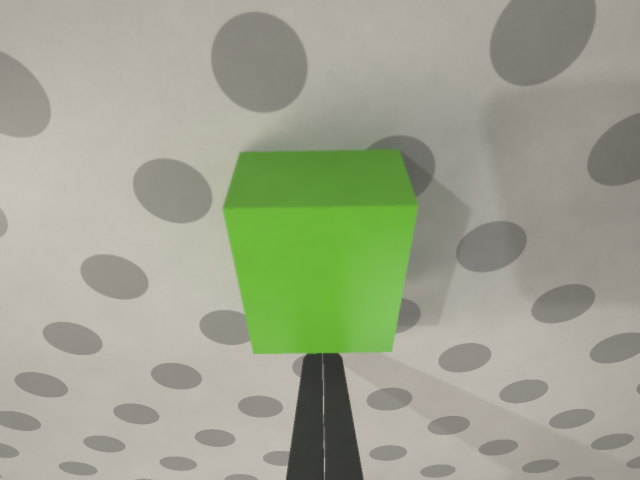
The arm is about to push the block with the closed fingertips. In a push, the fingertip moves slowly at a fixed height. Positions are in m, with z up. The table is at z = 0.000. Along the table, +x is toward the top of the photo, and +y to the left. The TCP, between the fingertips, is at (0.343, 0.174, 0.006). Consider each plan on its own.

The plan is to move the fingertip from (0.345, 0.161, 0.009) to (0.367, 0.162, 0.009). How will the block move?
It slides, and turns counterclockwise by about 5° (seen from above).

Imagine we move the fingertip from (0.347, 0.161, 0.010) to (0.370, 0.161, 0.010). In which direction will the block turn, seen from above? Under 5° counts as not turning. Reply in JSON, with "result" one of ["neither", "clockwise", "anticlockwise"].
{"result": "anticlockwise"}

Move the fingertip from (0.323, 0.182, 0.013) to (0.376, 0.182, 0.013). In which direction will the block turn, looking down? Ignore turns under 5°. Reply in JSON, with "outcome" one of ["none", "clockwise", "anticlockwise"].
{"outcome": "clockwise"}

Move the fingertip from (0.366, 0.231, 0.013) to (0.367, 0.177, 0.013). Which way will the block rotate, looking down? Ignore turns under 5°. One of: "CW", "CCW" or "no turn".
CCW

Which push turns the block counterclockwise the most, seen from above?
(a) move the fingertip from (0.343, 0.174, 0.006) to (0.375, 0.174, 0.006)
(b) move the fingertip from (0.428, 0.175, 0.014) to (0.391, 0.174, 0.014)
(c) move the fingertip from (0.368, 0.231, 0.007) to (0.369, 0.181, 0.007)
(c)
